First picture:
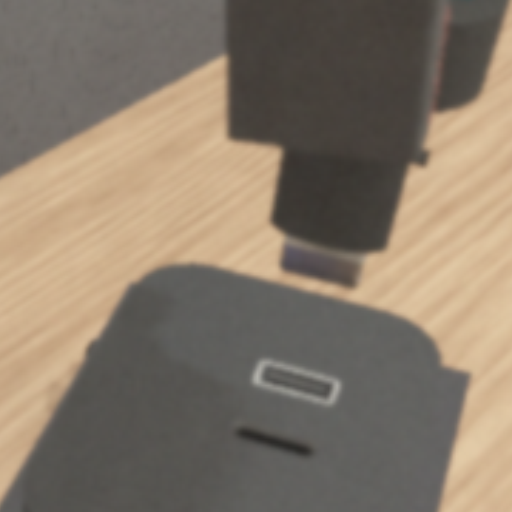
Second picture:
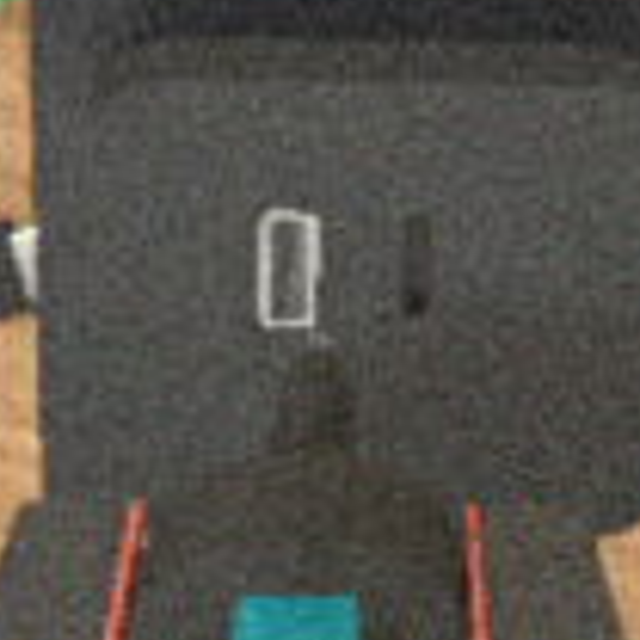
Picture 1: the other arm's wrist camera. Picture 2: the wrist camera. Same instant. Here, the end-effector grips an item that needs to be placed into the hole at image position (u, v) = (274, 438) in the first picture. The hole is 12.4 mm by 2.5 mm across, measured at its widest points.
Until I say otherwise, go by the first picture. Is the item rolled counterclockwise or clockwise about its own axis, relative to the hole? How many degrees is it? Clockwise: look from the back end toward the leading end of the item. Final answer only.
0.0 degrees
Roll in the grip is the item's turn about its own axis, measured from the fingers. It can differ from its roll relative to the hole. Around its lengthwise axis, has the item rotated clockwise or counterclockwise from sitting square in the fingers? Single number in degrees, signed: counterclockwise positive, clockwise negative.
0.0
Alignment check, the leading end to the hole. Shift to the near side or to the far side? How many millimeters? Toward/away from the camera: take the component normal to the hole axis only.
10.0 mm to the near side
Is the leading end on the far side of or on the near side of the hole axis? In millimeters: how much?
10.0 mm to the far side
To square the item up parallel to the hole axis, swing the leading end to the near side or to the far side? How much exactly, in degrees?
0.0 degrees
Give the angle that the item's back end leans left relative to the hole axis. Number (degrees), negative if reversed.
0.0
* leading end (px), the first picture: (318, 276)
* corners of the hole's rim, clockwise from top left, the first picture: (238, 422), (314, 444), (310, 455), (234, 432)
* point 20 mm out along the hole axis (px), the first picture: (294, 343)
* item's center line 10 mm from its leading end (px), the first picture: (330, 220)
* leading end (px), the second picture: (317, 387)
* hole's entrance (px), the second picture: (416, 271)
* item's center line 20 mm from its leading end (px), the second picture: (309, 510)
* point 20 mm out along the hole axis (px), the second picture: (421, 363)
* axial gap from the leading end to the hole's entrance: 24.9 mm
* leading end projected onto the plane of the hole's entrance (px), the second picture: (324, 268)
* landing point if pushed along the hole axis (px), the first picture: (291, 397)
